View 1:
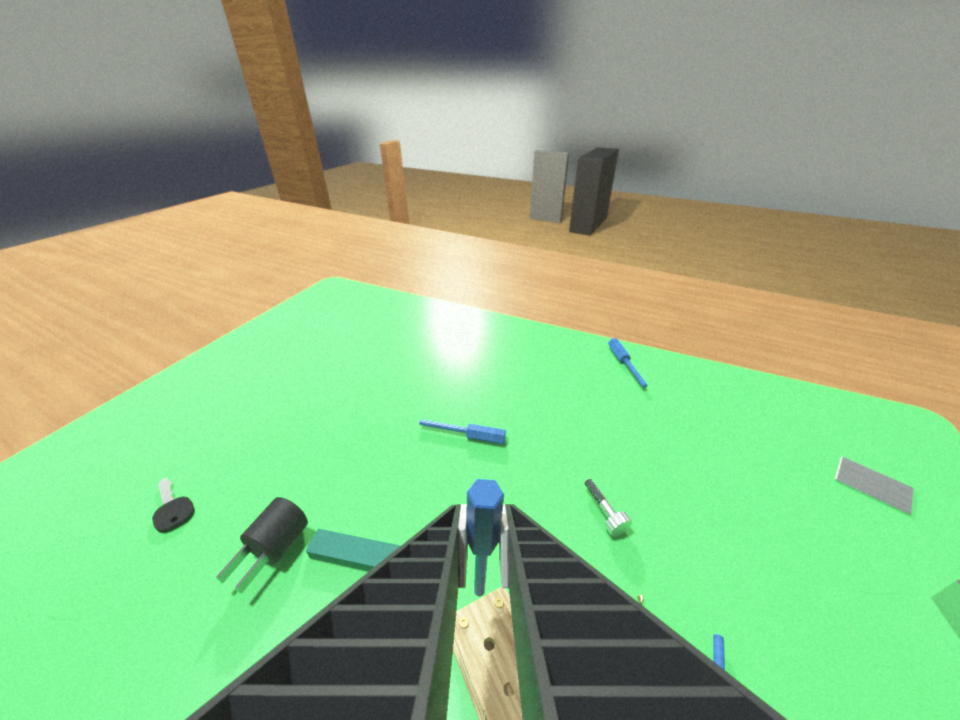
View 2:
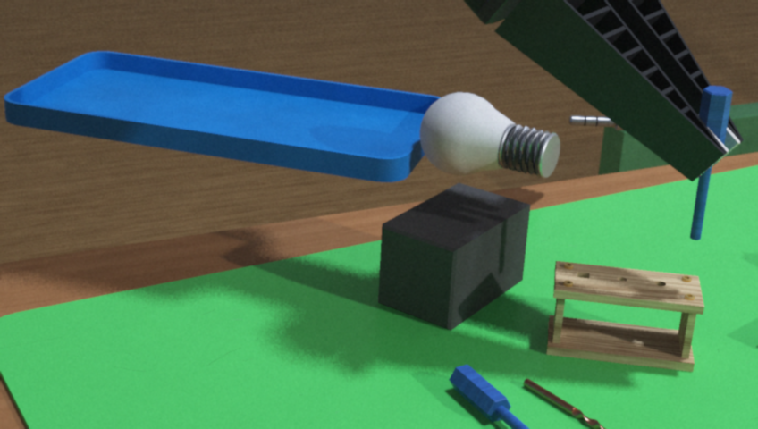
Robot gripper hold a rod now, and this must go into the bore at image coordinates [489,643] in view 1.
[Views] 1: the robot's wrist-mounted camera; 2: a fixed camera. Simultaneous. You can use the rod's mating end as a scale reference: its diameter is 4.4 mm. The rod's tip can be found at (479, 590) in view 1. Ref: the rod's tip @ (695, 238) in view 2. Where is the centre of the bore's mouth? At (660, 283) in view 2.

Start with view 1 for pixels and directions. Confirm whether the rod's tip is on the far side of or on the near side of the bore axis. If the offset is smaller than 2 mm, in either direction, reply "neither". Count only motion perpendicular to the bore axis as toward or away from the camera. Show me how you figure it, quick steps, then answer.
View 1: lower end at (479, 590), bore at (489, 643)
View 2: lower end at (695, 238), bore at (660, 283)
Let g be the gap along the axis, d the offset away from view 1's camera, and s the offset to the right in view 1
s ≈ -3.7 mm
In view 1 it looks 16.4 mm out along the axis: 0.3 g + 0.95 d + 0.03 s = 16.4
In view 2 it looks 20.5 mm out along the axis: 0.9 g - 0.15 d - 0.41 s = 20.5
Solving: g = 22.8 mm, d = 10.2 mm
So: far side
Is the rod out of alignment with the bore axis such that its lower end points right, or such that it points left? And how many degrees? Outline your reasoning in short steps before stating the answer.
Lower end at (479, 590)
50 mm back along its center line: (483, 518)
If it were straight, that would be at (477, 518)
The difference has a component of 6.0 px right
At about 3.2 px/mm, that's 6.0 / 3.2 = 1.9 mm
Its rear end leans asin(1.9 / 50) = 2° that way, so its lower end points left
So: 2° left
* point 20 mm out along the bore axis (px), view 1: (489, 623)
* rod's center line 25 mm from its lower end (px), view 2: (703, 182)
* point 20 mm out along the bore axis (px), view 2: (667, 240)
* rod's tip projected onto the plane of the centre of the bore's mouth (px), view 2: (686, 287)
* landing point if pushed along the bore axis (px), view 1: (479, 615)
